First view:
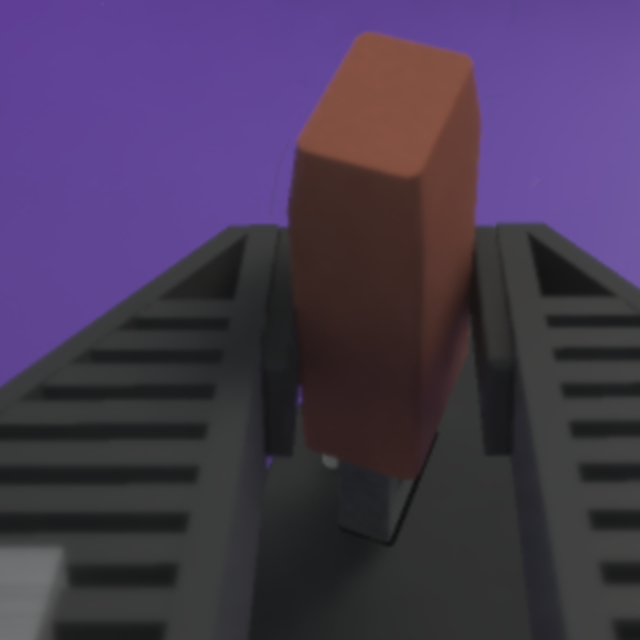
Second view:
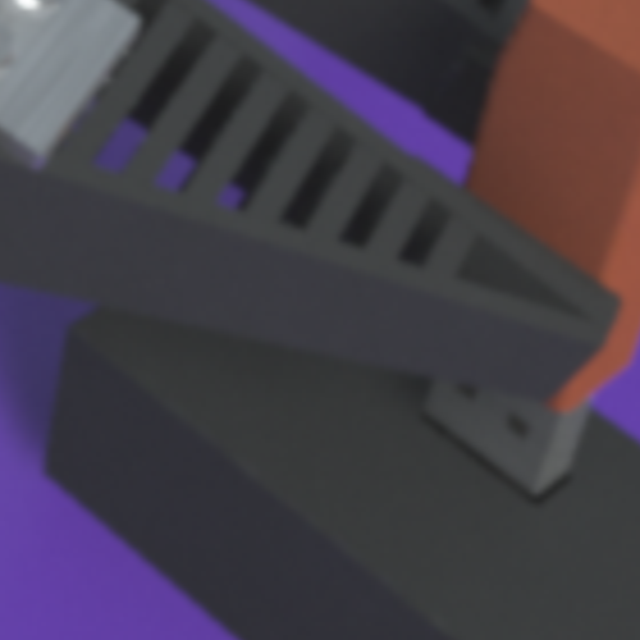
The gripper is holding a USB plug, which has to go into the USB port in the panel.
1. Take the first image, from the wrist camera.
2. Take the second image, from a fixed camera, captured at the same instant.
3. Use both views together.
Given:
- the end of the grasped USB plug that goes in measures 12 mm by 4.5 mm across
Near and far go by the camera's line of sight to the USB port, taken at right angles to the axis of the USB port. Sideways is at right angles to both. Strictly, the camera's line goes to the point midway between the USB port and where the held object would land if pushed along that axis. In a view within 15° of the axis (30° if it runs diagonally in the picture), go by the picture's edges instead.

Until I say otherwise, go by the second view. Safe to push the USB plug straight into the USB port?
Yes. It's lined up and straight, so slide it straight in.

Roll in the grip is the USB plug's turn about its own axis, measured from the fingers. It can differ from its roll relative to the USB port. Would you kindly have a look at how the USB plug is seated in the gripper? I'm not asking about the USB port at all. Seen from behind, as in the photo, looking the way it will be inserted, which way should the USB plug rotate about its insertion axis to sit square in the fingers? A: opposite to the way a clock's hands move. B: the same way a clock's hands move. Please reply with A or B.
A

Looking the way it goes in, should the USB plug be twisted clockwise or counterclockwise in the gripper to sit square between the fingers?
It should be twisted counterclockwise in the gripper.

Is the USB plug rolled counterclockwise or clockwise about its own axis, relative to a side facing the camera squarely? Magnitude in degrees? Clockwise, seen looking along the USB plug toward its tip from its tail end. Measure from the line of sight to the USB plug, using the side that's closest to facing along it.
clockwise, 25.5°
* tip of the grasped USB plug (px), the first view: x=388, y=477
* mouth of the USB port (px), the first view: x=390, y=478
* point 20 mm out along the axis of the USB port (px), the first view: x=389, y=337
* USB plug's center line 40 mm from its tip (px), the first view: x=387, y=158
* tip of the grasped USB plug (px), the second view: x=494, y=440
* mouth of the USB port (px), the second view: x=495, y=446
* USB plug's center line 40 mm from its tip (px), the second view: x=611, y=77
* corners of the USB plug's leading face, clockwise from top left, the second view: x=421, y=411, x=455, y=386, x=568, y=470, x=535, y=496
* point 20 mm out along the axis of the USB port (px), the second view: x=551, y=276
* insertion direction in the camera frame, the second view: [-0.08, 0.75, 0.65]
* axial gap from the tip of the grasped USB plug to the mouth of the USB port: 0 mm
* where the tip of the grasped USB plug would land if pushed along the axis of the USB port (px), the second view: x=493, y=444
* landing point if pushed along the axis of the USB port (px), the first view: x=388, y=480

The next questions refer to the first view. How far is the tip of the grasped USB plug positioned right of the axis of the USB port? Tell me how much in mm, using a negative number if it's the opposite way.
0
